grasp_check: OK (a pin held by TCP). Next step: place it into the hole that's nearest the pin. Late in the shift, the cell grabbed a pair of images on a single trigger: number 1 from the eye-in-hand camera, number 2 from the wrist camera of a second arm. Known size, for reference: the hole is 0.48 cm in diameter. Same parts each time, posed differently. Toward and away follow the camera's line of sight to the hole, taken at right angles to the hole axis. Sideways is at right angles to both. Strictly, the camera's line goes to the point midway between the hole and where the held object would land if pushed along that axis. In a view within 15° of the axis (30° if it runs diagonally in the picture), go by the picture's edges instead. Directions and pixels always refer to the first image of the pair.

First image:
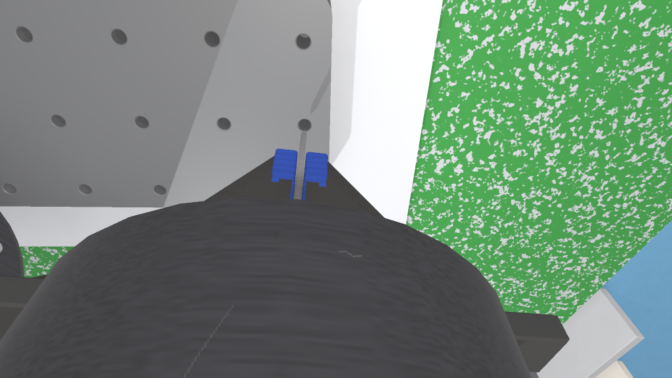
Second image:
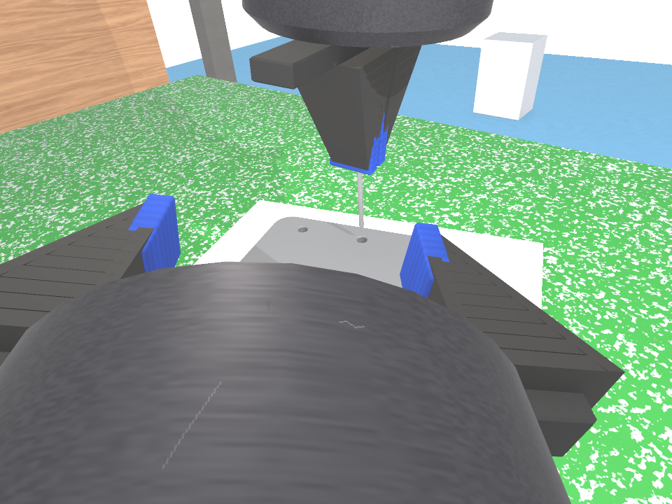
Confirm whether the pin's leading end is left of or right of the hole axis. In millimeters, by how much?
0.0 mm

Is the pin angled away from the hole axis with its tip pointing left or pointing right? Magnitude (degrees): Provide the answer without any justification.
0 degrees

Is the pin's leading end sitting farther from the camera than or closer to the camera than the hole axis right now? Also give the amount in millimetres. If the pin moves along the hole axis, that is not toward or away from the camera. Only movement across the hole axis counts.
0.0 mm

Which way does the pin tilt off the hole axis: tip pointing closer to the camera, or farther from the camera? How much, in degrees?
0 degrees
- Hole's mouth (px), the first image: (304, 125)

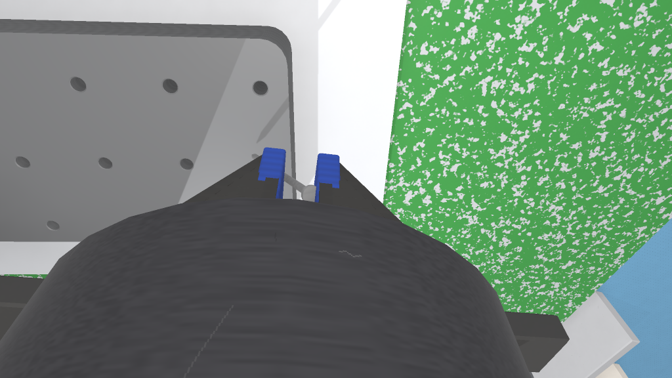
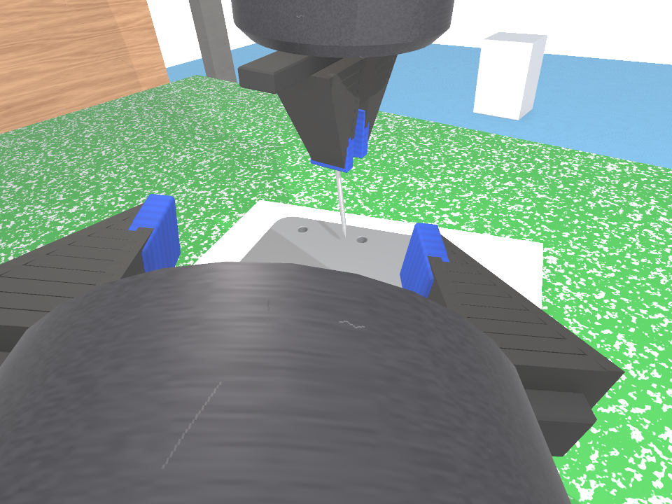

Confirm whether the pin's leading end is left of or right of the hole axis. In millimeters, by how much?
Left, 6.1 mm

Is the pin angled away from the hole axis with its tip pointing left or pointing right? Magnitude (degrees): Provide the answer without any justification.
Left, 21 degrees

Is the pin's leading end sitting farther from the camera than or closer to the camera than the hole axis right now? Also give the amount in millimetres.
Closer, 4.6 mm

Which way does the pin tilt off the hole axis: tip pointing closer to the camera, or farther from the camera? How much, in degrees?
Farther, 23 degrees
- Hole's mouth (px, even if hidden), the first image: (266, 165)

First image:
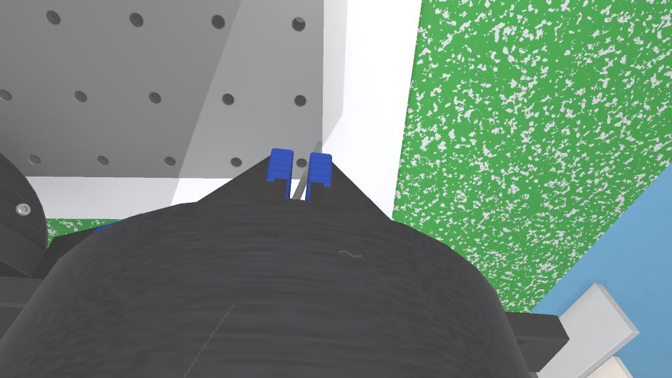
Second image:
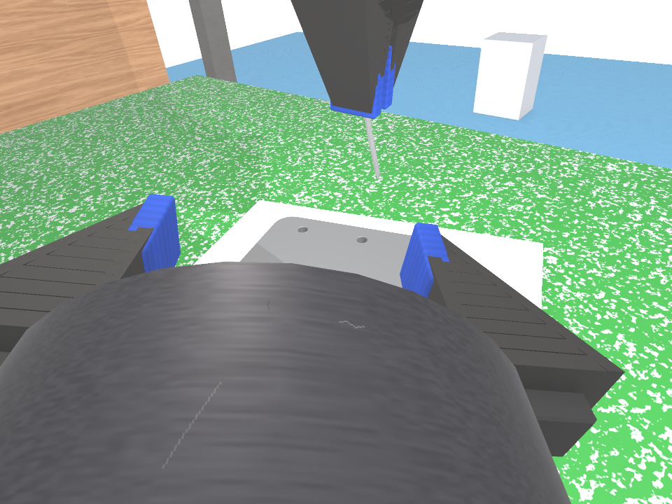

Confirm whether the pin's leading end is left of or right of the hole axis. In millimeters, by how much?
Right, 9.1 mm

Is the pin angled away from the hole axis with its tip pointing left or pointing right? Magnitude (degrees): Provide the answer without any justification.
Right, 8 degrees

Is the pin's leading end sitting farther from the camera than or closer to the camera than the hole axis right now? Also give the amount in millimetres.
Farther, 4.6 mm

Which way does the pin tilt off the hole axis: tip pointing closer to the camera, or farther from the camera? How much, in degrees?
Farther, 6 degrees
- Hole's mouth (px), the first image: (300, 101)

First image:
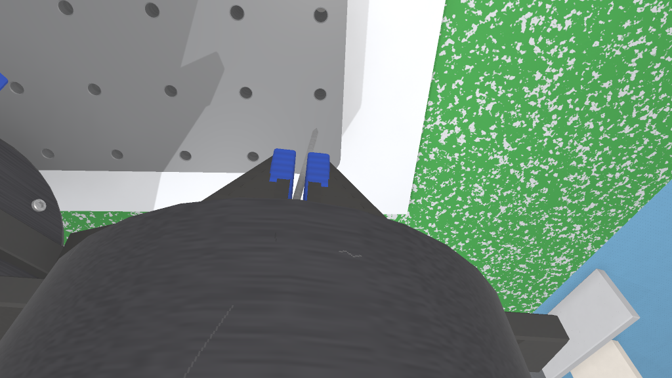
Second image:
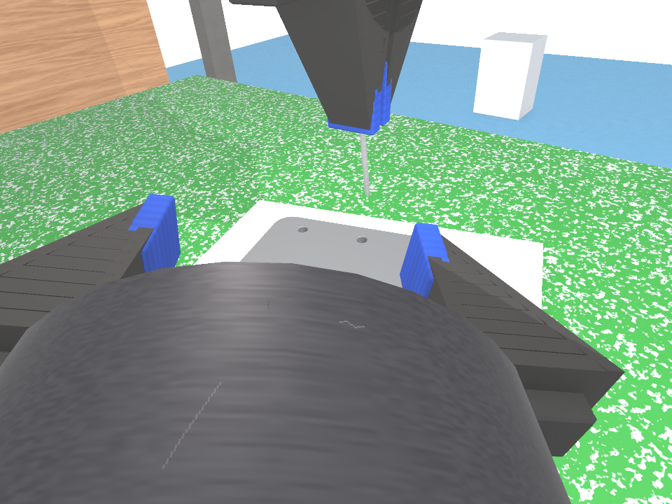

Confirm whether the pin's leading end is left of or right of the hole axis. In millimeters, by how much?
Left, 0.9 mm

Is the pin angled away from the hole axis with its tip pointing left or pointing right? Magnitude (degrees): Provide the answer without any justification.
Right, 6 degrees

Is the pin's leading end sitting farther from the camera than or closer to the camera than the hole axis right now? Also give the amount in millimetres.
Farther, 3.6 mm

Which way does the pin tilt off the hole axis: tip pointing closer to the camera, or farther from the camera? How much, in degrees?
0 degrees
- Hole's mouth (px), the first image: (320, 94)

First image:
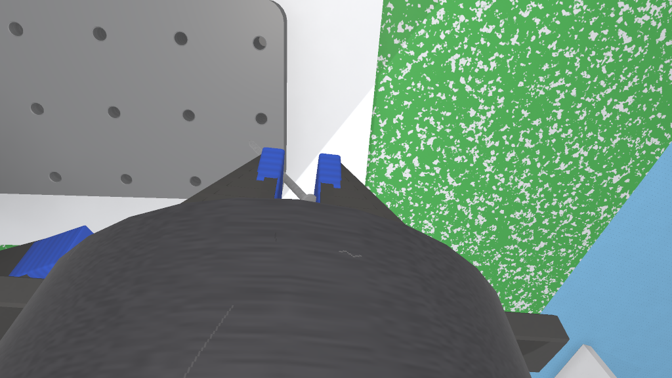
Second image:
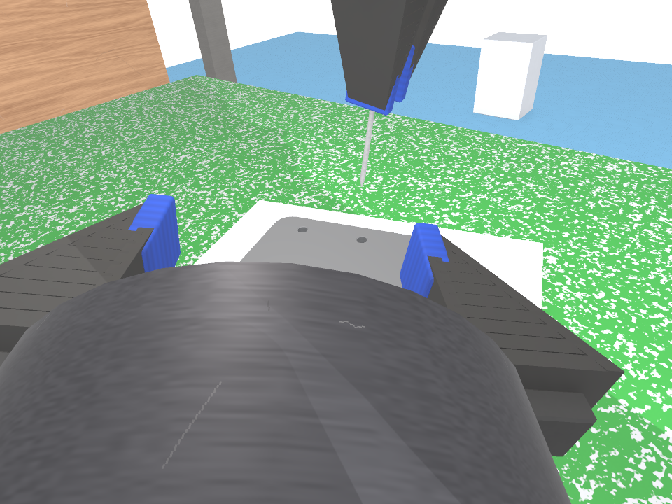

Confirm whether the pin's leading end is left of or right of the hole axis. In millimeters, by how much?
Left, 0.4 mm

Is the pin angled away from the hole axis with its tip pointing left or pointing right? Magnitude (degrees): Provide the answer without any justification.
Left, 24 degrees

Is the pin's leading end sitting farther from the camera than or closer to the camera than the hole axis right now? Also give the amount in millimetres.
Farther, 1.2 mm
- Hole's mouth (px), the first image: (261, 119)
